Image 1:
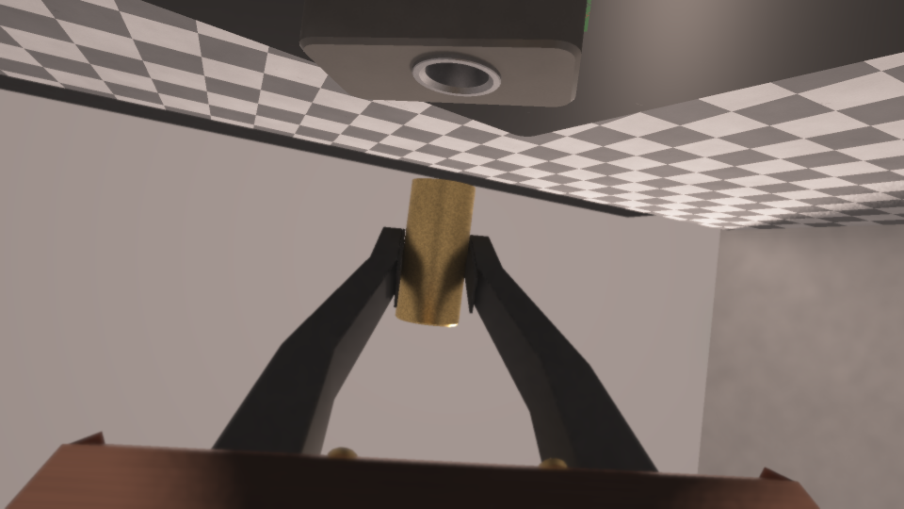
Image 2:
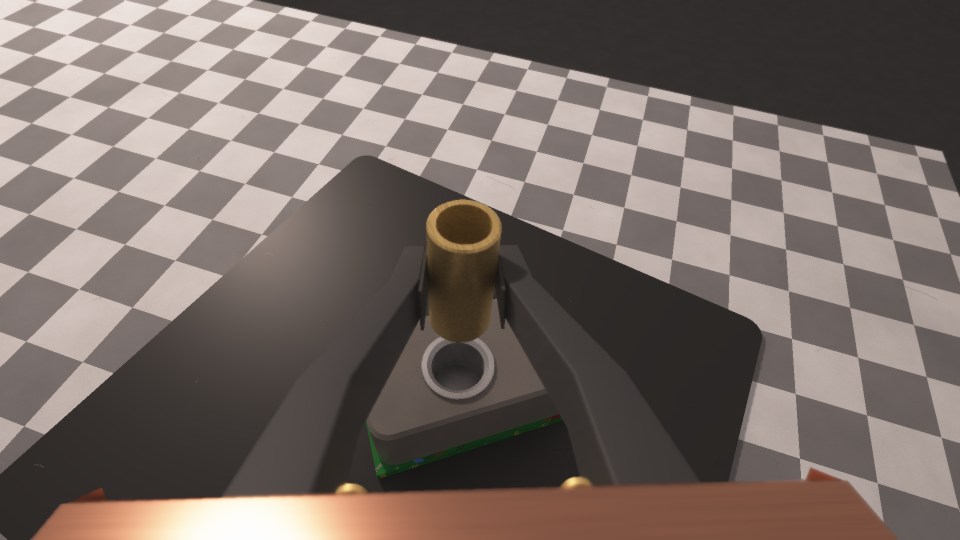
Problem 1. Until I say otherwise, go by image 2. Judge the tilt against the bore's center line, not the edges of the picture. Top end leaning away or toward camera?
away
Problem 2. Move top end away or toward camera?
toward
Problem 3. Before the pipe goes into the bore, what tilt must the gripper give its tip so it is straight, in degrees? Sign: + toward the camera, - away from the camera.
-2°
